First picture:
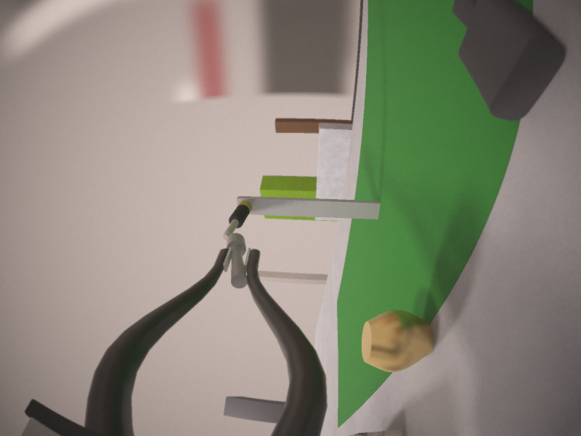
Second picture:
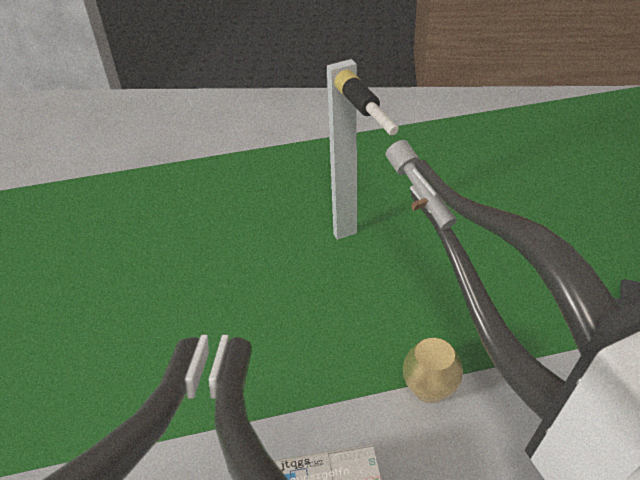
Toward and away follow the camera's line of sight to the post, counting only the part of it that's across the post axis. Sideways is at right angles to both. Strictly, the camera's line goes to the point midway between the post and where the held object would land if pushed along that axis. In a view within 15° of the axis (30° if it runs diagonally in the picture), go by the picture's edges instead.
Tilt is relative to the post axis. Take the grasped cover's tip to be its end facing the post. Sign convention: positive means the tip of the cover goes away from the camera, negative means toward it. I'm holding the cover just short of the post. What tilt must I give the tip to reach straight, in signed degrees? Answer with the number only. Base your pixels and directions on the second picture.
17
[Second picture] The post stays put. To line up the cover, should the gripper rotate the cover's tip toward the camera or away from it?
Rotate the tip 17° away from the camera.
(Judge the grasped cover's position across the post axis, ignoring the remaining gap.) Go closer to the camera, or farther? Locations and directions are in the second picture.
Closer.
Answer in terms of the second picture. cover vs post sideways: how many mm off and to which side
4.6 mm, left
